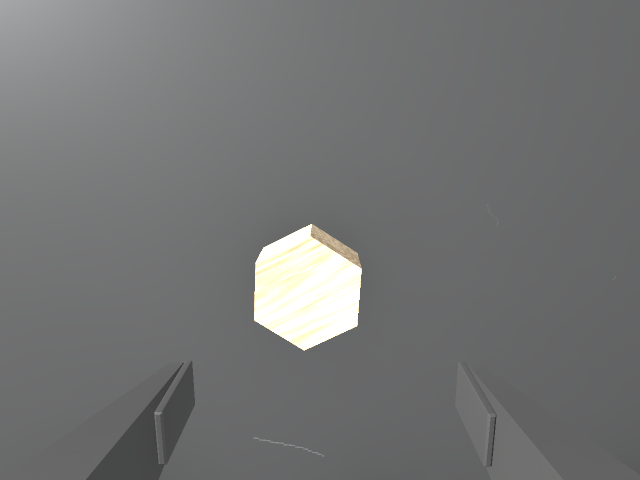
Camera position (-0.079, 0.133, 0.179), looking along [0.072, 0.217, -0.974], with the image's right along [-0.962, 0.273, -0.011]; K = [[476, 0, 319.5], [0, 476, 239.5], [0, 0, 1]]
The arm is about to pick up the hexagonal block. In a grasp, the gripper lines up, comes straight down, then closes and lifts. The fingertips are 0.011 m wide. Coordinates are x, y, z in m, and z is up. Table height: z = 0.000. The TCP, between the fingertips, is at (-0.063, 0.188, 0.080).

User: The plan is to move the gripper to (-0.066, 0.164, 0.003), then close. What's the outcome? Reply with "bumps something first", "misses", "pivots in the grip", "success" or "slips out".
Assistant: slips out
